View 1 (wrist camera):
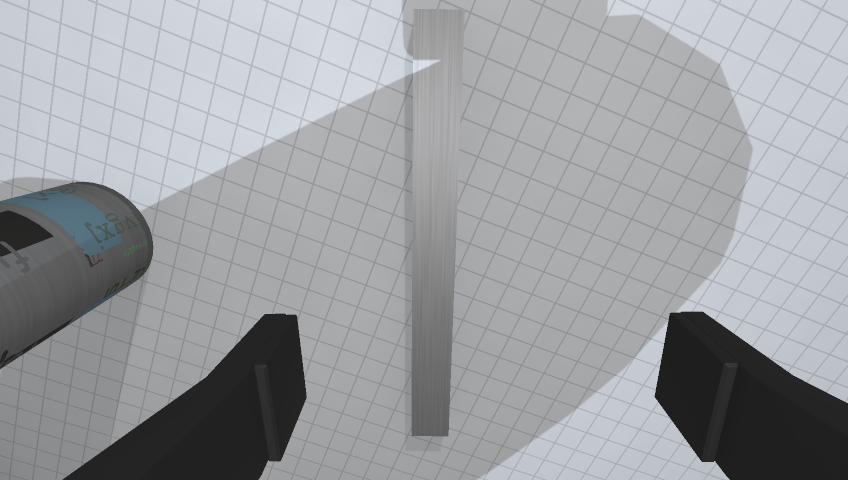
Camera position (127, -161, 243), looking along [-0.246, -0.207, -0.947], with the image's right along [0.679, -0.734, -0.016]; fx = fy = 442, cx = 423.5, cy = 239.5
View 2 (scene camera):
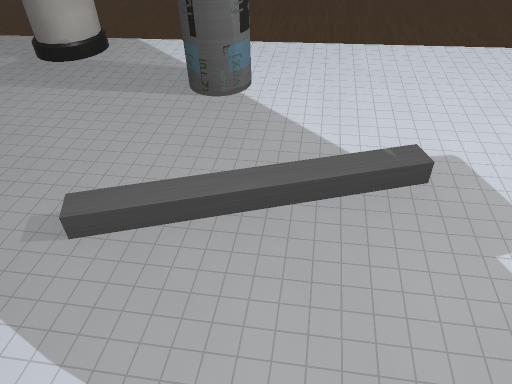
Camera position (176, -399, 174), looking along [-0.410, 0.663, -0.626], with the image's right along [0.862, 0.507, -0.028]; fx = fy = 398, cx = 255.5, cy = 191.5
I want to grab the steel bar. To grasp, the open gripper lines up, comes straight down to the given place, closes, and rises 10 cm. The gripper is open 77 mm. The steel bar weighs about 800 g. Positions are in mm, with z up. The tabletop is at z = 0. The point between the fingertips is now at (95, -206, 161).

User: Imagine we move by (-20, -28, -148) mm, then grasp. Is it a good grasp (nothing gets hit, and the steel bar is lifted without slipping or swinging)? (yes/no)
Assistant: yes

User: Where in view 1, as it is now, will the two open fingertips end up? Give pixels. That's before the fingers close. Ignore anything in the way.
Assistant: (393, 257) and (532, 256)

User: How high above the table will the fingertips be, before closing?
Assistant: 13 mm

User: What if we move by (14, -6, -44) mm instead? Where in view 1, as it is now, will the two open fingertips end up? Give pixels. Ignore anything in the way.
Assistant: (385, 256) and (640, 254)

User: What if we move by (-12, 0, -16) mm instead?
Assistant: (291, 350) and (590, 349)
